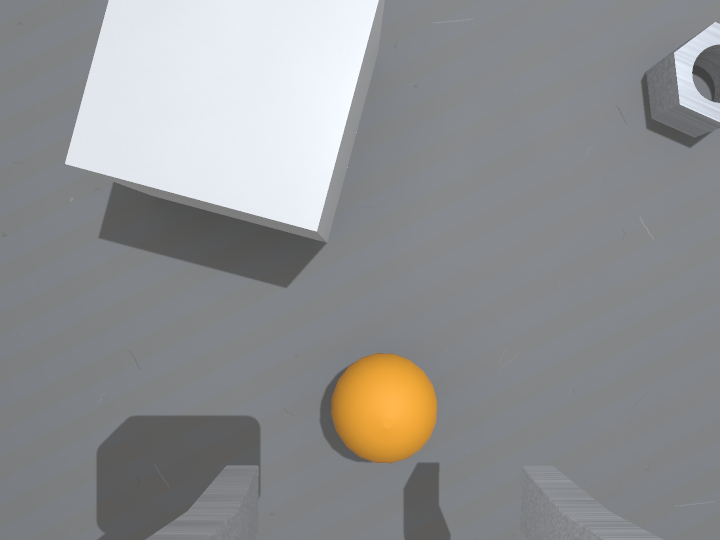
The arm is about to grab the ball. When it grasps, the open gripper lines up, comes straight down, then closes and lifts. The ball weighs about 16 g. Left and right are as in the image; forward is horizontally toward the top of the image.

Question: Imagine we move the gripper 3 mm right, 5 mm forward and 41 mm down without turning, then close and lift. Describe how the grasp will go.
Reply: It slips out of the fingers as they lift.

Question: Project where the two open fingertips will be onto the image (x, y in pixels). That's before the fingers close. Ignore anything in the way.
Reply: [291, 422] and [487, 423]
